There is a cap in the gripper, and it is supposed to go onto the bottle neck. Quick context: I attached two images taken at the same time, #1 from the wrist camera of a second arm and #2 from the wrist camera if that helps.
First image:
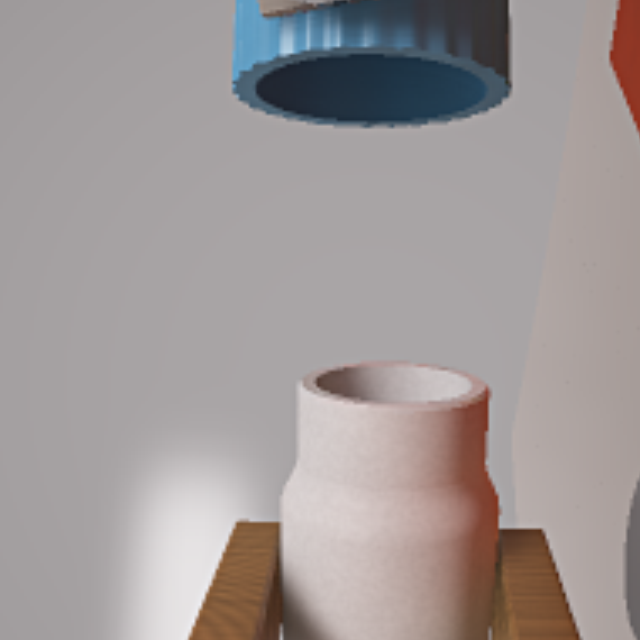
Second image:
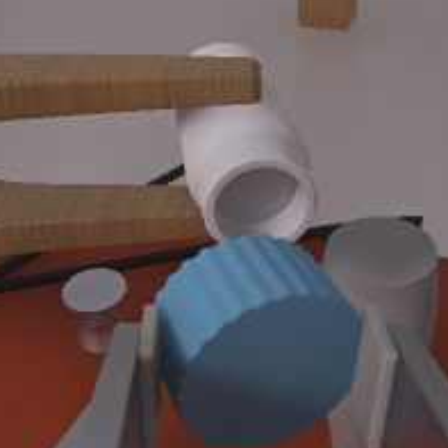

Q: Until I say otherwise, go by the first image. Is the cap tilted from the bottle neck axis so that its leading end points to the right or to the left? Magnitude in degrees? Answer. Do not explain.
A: Right, 1 degree
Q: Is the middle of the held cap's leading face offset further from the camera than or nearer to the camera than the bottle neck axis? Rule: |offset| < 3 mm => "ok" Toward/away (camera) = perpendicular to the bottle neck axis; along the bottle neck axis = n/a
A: Nearer
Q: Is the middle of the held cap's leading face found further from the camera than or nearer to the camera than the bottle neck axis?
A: Nearer
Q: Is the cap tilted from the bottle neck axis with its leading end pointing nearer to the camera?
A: Yes
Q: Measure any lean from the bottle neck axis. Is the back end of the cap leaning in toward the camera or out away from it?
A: away
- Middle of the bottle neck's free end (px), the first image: (393, 382)
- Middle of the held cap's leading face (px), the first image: (371, 92)
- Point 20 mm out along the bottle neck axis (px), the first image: (397, 222)
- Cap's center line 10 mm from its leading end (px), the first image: (372, 9)
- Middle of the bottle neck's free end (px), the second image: (261, 208)
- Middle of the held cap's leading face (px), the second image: (237, 315)
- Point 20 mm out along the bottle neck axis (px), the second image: (279, 266)
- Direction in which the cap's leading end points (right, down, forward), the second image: [-0.33, -0.45, 0.83]
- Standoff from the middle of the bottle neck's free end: 35.2 mm
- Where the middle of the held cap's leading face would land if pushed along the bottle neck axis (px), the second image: (213, 201)
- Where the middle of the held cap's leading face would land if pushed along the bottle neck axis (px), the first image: (365, 401)
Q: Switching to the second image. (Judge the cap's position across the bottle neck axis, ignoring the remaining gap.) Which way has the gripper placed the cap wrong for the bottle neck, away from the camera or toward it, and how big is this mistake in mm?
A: Toward the camera, 4.8 mm.
